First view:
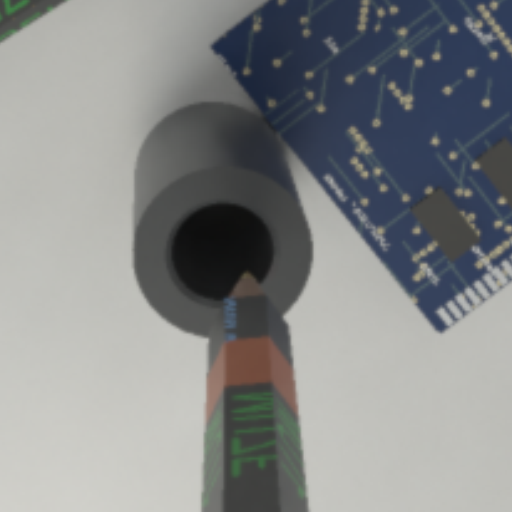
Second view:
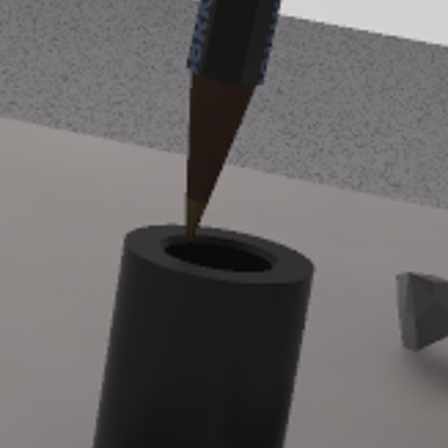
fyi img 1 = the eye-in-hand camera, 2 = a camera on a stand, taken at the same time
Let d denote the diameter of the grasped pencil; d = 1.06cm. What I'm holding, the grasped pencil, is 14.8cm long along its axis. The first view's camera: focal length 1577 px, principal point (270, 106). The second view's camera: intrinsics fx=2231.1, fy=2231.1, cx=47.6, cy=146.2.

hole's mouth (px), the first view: (223, 254)
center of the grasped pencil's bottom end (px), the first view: (247, 275)
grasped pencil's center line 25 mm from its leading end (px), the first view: (249, 334)
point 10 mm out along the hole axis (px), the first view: (226, 276)
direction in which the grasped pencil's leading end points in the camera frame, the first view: [-0.02, -0.20, 0.98]
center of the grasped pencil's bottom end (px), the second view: (188, 238)
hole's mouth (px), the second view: (219, 253)
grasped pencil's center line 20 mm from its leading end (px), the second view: (219, 98)
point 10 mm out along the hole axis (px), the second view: (230, 183)
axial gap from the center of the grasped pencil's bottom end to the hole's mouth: 1.5 mm
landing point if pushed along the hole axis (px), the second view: (187, 249)
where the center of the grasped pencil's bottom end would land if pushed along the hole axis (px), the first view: (246, 272)
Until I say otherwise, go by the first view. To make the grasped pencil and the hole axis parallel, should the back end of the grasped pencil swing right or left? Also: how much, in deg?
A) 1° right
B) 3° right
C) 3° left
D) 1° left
B
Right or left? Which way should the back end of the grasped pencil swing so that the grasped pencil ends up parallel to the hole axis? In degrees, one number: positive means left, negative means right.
-3
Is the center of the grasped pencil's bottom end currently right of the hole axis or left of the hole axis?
right
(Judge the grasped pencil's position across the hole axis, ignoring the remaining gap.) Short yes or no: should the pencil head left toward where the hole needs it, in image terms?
Yes
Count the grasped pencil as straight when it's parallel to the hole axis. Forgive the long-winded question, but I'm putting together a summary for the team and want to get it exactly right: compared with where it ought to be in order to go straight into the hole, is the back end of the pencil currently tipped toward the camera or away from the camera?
Toward
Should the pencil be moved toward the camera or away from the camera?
toward the camera
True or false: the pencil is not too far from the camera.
False
